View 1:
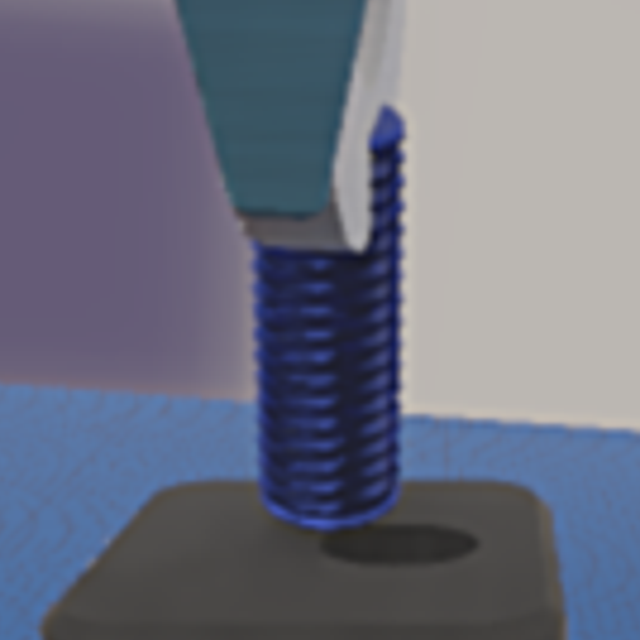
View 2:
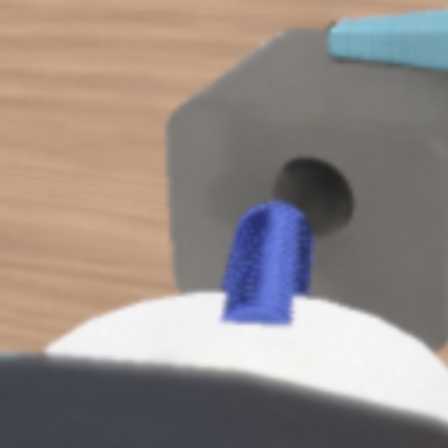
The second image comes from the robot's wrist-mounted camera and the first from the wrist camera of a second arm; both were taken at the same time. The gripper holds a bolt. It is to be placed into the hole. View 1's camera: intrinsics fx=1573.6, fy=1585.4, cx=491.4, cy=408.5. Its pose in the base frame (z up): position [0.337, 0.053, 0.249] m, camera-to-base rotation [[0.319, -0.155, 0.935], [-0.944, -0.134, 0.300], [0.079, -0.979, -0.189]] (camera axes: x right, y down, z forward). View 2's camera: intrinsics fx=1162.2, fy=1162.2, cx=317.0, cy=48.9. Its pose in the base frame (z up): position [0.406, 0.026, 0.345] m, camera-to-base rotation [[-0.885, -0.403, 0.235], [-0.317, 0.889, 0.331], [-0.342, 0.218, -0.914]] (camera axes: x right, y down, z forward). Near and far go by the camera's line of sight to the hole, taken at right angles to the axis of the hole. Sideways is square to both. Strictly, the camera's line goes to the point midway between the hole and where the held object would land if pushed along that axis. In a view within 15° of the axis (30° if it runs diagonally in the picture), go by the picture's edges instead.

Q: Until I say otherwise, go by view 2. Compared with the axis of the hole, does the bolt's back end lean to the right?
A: yes
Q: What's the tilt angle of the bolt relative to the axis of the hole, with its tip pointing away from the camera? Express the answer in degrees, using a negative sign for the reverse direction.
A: +13
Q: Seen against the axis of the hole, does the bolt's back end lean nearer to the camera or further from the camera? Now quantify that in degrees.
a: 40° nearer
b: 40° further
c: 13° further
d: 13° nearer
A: d
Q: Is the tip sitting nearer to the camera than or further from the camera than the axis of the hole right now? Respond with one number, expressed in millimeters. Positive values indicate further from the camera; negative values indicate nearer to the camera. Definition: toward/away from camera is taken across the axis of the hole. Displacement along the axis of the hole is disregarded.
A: +6.5
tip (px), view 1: [329, 494]
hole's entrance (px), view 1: [399, 544]
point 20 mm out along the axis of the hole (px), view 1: [396, 243]
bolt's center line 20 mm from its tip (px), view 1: [327, 224]
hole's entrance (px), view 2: [312, 197]
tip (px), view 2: [274, 237]
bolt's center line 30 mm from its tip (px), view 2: [252, 367]
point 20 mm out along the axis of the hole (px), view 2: [246, 273]
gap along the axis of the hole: 2.4 mm
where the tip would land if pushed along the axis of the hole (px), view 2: [281, 229]
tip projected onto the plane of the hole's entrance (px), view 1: [330, 527]
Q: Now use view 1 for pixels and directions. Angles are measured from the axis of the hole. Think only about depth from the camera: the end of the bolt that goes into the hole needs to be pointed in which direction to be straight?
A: Toward the camera
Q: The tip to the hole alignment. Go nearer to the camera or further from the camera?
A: nearer
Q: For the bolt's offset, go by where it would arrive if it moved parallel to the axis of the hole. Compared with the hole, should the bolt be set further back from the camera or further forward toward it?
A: Further forward
